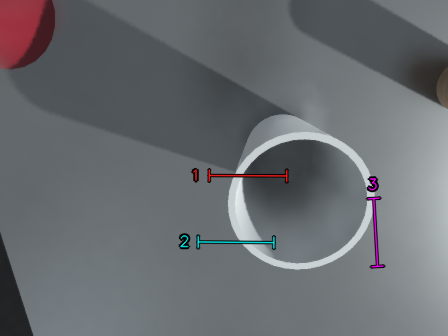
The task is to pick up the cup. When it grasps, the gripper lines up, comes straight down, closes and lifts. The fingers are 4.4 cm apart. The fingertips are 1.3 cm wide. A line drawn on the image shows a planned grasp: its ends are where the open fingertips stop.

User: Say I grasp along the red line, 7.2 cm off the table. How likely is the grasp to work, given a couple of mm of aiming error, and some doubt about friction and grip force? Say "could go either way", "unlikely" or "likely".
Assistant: likely
